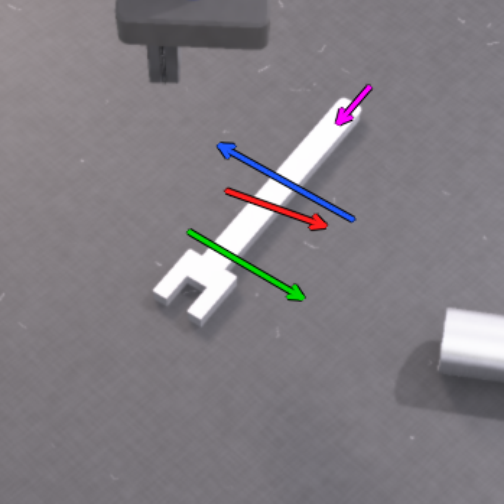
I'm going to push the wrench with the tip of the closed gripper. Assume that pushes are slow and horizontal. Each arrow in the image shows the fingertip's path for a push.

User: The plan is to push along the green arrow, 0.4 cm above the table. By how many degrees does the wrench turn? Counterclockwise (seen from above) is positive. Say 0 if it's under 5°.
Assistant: 39
